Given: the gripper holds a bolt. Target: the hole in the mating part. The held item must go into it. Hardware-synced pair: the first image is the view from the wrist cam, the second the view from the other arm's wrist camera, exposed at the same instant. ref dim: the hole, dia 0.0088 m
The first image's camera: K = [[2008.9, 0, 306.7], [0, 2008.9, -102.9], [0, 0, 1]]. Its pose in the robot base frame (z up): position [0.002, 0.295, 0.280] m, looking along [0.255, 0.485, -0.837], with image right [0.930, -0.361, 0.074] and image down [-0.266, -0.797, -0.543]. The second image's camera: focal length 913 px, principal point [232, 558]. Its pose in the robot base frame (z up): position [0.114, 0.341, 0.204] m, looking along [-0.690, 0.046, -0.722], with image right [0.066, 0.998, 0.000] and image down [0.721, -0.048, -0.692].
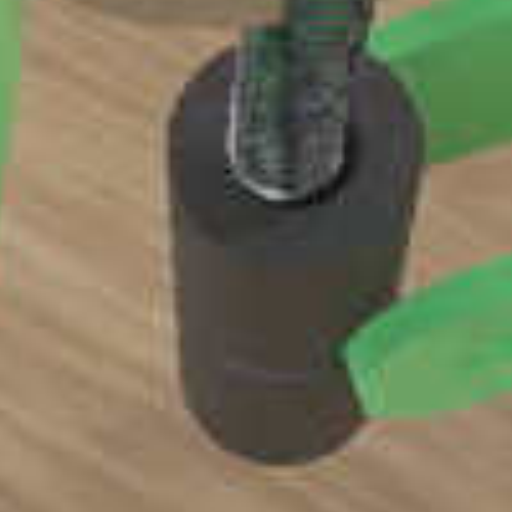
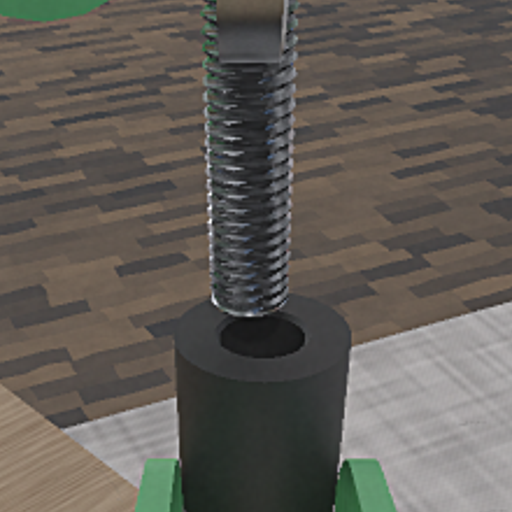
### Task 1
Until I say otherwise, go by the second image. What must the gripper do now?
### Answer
Swing the bolt's back end 3 degrees to the far side, pivoting on its tip. Shift the bolt 1.4 mm right and 1.3 mm to the near side. Then guide it straight in.
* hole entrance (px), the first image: [295, 145]
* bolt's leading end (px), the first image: [283, 148]
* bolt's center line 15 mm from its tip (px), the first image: [301, 45]
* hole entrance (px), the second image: [262, 333]
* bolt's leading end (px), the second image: [249, 299]
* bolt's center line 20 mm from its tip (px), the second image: [249, 89]
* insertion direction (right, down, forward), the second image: [0.00, 0.72, 0.69]
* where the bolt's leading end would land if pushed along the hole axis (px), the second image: [249, 326]
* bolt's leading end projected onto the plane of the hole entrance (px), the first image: [282, 167]
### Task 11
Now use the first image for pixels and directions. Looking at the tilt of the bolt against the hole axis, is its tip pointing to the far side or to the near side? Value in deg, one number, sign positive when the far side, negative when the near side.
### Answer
0
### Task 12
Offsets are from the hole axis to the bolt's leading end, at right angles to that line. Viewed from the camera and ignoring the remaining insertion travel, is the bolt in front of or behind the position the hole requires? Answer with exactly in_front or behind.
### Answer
in_front
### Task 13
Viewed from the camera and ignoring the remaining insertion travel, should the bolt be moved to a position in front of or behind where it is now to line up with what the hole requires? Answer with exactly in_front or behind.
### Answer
behind
